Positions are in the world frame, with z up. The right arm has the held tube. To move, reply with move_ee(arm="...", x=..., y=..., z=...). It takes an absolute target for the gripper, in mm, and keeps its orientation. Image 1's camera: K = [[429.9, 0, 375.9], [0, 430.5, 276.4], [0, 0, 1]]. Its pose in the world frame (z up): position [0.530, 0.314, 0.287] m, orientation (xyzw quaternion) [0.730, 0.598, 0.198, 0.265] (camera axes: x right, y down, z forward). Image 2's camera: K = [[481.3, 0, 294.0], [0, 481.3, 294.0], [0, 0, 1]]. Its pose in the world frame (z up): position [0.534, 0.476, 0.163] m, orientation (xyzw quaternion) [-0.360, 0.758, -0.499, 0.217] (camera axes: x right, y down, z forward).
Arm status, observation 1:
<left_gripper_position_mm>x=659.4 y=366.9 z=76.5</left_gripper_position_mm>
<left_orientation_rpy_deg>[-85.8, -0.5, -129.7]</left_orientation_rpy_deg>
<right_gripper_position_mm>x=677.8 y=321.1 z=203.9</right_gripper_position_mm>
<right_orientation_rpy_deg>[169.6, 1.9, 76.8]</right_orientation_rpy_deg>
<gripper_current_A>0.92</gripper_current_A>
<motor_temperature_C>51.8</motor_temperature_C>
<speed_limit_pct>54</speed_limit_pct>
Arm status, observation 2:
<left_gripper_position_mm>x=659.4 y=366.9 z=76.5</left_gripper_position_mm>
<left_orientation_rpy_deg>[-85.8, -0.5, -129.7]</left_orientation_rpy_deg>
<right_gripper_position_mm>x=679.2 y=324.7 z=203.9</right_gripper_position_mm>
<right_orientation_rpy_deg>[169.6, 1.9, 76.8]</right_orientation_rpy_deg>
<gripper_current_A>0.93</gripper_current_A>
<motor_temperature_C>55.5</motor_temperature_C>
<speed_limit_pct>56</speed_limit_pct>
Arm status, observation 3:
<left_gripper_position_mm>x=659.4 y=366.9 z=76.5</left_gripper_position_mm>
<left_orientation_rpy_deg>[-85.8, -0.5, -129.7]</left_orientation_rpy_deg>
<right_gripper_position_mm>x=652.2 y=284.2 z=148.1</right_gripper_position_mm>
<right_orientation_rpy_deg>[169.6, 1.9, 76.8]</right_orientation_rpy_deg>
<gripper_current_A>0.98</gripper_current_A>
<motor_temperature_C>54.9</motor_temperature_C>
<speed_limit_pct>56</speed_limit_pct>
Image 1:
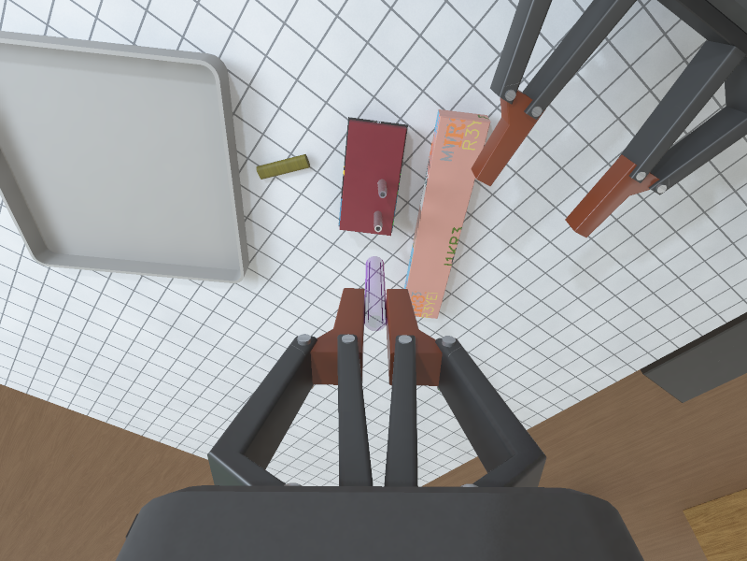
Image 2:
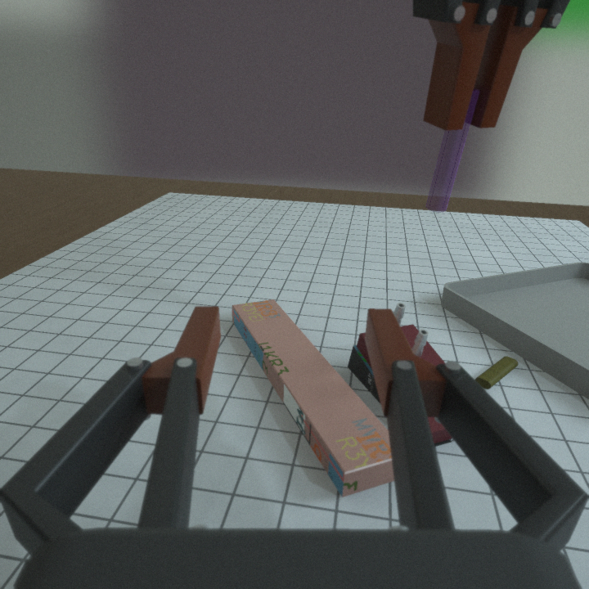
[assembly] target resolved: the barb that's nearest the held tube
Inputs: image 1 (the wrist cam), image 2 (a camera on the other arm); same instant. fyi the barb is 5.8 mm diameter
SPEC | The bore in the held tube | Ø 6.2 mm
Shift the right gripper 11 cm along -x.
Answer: move_ee(arm="right", x=542.2, y=284.2, z=148.1)

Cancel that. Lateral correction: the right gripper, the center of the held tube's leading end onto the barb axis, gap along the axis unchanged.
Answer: move_ee(arm="right", x=653.2, y=286.0, z=148.2)
